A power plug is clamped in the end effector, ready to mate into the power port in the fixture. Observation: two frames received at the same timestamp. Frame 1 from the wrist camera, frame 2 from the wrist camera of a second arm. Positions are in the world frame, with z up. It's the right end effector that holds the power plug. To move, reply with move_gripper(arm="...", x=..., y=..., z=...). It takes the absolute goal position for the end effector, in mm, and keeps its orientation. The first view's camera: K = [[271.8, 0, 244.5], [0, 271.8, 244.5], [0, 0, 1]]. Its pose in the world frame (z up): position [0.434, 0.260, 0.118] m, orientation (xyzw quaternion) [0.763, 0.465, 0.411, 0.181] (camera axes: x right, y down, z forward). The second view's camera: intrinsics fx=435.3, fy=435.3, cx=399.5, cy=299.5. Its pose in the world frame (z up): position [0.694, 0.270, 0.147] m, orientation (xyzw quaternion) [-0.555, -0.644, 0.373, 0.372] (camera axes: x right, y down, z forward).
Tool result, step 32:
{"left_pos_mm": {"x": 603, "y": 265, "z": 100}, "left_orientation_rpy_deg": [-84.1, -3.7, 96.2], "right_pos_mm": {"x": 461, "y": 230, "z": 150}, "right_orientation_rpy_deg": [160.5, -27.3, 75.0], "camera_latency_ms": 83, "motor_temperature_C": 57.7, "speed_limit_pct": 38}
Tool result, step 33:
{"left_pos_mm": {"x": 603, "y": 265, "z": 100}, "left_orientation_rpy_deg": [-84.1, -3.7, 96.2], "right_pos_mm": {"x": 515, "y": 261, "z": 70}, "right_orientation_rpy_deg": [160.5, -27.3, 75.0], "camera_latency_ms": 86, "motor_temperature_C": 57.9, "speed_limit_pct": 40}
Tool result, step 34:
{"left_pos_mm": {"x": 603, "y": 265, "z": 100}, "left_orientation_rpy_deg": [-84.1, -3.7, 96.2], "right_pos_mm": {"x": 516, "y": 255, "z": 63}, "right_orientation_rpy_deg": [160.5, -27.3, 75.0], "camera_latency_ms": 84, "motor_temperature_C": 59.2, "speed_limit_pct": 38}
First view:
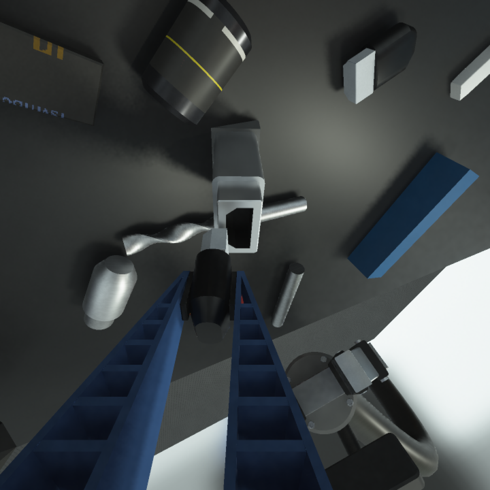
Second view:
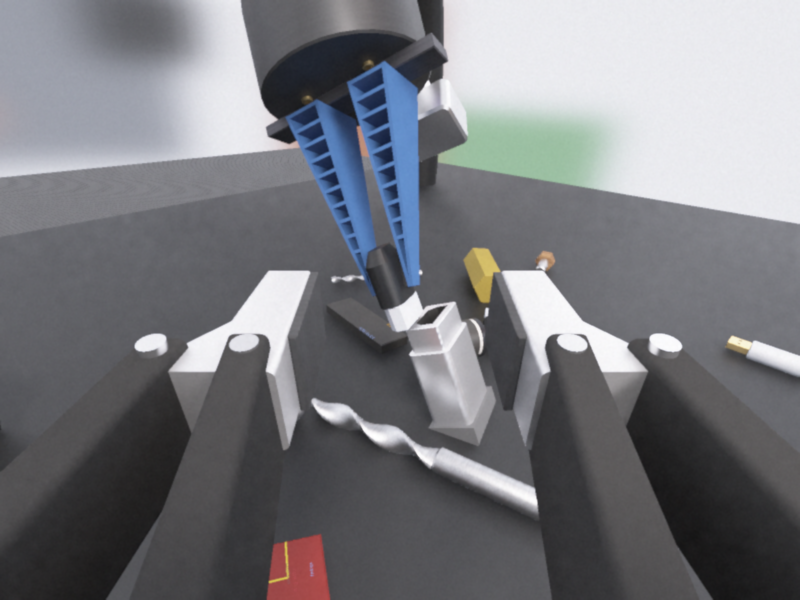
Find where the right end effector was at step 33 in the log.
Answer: {"x": 515, "y": 261, "z": 70}
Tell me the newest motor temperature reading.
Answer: 59.2 C
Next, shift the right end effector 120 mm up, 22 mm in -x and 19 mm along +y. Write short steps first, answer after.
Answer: Now at {"x": 516, "y": 255, "z": 63}
Move by {"x": -22, "y": 19, "z": 120}
x: 516 - 22 = 494
y: 255 + 19 = 274
z: 63 + 120 = 183
Final answer: move_gripper(arm="right", x=494, y=274, z=183)
